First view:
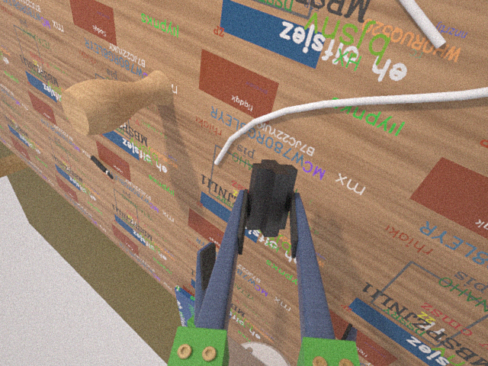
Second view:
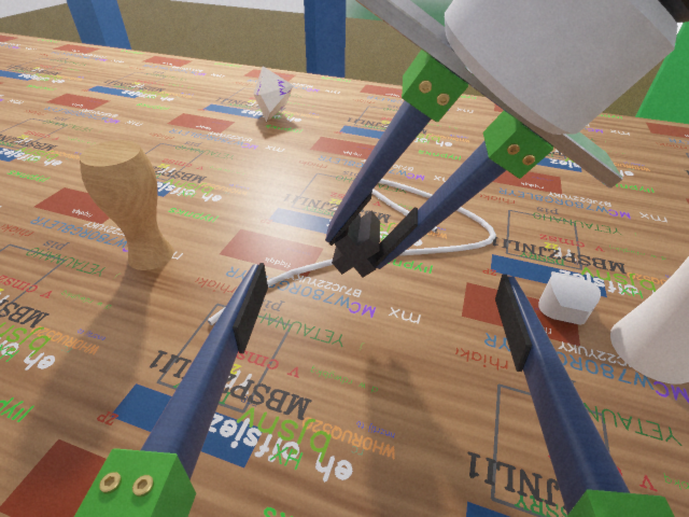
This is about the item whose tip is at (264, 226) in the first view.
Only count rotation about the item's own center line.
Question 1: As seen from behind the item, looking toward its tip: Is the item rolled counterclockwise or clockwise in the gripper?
counterclockwise
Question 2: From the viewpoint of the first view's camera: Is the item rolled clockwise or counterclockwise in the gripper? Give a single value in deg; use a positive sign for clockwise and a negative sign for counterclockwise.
-20.3
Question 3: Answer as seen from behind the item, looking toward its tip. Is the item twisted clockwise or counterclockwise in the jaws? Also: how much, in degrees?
counterclockwise, 20.3°
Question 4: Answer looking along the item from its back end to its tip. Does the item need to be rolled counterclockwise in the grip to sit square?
no
